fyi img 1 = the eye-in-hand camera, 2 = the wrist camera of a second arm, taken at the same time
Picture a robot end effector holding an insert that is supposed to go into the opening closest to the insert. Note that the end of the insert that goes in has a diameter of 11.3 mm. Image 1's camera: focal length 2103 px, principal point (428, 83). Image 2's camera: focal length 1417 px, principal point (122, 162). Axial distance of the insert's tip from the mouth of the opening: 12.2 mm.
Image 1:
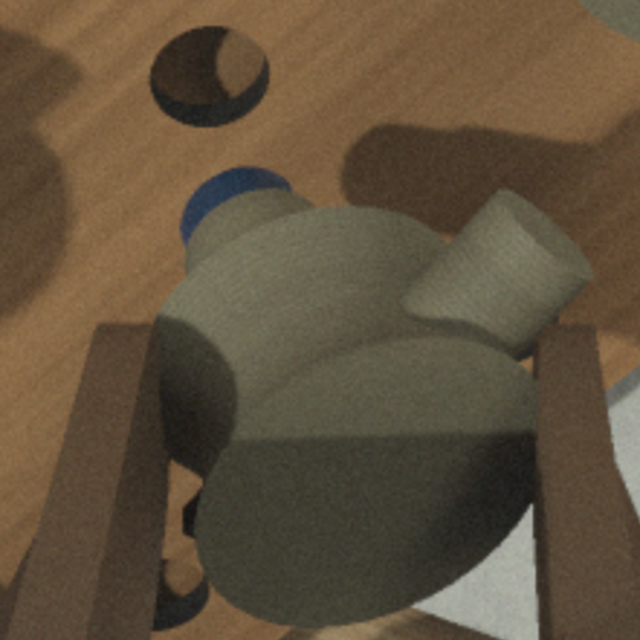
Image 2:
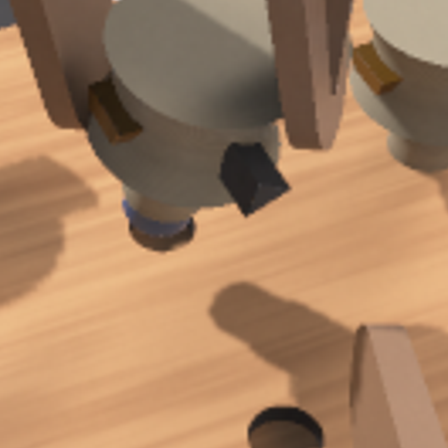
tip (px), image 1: (237, 213)
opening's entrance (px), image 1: (210, 77)
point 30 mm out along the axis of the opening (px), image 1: (244, 269)
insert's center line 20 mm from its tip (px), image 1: (306, 349)
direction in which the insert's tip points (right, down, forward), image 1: [-0.37, -0.53, 0.76]
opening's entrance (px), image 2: (162, 226)
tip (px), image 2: (156, 209)
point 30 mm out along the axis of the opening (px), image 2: (167, 97)
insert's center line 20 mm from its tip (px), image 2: (182, 129)
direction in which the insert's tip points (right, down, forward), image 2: [-0.18, 0.63, 0.76]
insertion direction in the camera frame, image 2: [-0.01, 0.70, 0.71]
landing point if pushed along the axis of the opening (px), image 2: (154, 259)
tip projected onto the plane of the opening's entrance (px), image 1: (223, 140)
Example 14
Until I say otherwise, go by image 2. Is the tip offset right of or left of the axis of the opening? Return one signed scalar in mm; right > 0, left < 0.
-1.1
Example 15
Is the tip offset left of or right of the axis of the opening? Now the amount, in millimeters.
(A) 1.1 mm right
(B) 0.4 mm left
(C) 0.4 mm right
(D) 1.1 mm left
D
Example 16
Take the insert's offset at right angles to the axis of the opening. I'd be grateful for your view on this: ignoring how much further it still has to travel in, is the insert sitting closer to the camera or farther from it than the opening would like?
closer
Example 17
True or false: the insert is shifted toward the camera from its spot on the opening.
True
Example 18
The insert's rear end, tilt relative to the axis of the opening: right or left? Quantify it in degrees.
10.3° right
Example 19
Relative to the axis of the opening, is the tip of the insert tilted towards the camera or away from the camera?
away
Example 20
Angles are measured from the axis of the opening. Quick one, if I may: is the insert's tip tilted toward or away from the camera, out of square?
Away
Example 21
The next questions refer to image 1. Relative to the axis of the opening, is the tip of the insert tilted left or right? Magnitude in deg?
10.9° left
